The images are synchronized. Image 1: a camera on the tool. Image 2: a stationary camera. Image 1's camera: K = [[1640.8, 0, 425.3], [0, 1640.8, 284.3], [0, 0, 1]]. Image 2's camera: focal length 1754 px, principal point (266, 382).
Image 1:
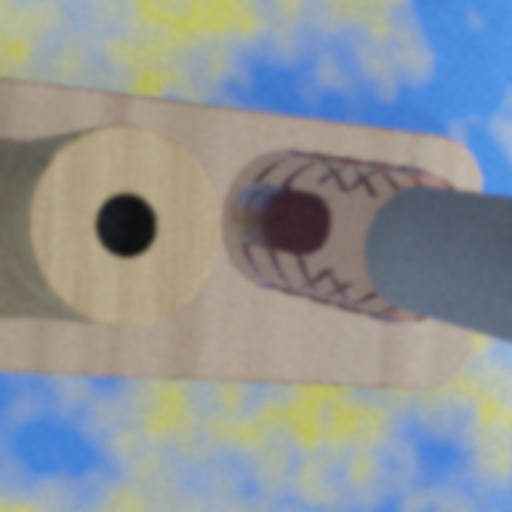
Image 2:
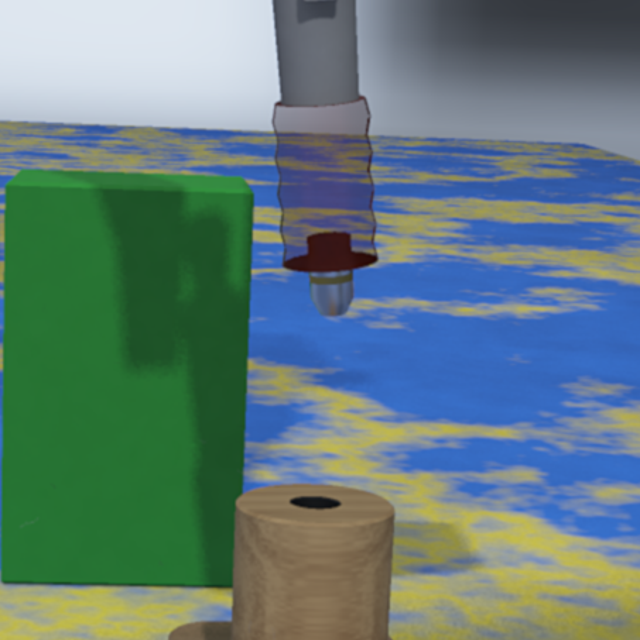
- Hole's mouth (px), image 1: (126, 225)
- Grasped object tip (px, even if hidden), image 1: (246, 211)
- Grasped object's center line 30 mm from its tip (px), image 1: (462, 257)
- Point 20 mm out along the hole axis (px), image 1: (211, 221)
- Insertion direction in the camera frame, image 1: [-0.51, -0.01, 0.86]
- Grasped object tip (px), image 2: (333, 313)
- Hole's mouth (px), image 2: (315, 502)
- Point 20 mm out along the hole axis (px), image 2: (323, 337)
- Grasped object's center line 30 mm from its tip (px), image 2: (317, 53)
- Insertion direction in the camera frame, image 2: [-0.04, 0.98, 0.19]
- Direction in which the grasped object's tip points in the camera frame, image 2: [0.07, 0.96, 0.28]
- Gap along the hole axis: 23 mm
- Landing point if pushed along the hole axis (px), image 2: (324, 506)
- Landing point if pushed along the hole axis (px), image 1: (144, 218)

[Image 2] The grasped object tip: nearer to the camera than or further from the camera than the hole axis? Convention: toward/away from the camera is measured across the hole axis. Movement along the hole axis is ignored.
Nearer

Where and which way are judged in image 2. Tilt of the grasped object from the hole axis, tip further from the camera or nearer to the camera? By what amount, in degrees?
Further, 6°

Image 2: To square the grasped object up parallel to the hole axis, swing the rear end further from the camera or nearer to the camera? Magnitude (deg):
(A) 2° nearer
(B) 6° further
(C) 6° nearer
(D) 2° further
B

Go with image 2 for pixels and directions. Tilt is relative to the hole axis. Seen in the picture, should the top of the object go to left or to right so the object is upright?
right
